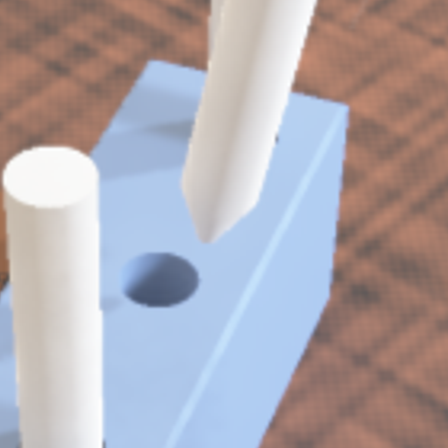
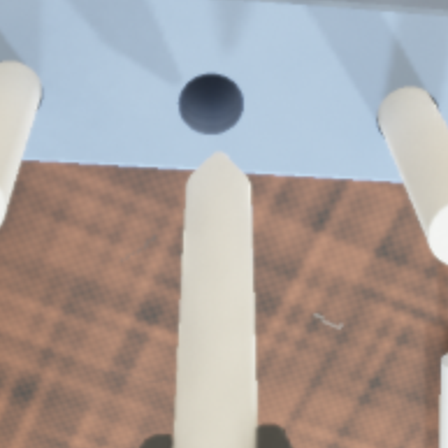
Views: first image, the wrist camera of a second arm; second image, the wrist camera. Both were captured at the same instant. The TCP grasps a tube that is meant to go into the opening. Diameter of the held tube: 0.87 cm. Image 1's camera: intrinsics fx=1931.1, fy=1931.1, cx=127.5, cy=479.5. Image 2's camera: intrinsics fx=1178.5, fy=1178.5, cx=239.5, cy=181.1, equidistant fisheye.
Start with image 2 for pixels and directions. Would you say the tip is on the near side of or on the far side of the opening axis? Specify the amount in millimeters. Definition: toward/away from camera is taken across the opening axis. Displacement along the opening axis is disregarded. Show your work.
Image 2: tip at (218, 158), opening at (211, 104)
Image 1: tip at (206, 236), opening at (158, 279)
Let g be the gap along the axis, d the offset away from image 2's camera, and s the offset to the right in image 2
s ≈ 0.5 mm
In image 2 it looks 7.6 mm out along the axis: 0.35 g + 0.94 d = 7.6
In image 1 it looks 4.9 mm out along the axis: 0.74 g - 0.14 d + 0.66 s = 4.9
Solving: g = 7.2 mm, d = 5.4 mm
So: 5.4 mm to the far side
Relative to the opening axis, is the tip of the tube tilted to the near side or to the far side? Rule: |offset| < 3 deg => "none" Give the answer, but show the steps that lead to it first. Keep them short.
If it were straight, the tube would be seen about 23° from end-on
It's seen about 33° from end-on
Its back end leans 33 - 23 = 10° to the far side, so its tip points to the near side
So: Near side
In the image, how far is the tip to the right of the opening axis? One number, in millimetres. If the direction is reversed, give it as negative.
+0.5
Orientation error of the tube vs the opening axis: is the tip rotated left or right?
Right
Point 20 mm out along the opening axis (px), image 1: (160, 143)
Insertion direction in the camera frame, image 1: [0.00, 0.66, 0.75]
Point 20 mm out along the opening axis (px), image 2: (215, 159)
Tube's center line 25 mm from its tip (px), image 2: (217, 269)
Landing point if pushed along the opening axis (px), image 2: (217, 138)
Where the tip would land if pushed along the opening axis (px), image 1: (204, 283)
